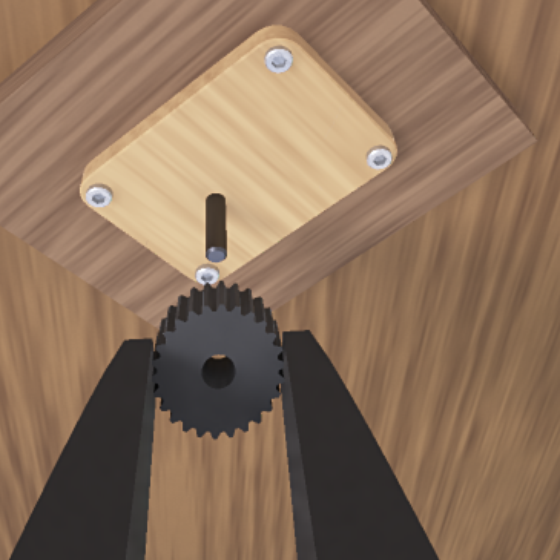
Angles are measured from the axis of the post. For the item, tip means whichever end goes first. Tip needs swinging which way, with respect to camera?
Toward the camera.

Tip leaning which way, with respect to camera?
Away from the camera.

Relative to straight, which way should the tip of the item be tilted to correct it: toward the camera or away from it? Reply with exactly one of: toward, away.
toward

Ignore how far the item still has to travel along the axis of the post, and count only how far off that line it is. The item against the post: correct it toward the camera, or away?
toward the camera
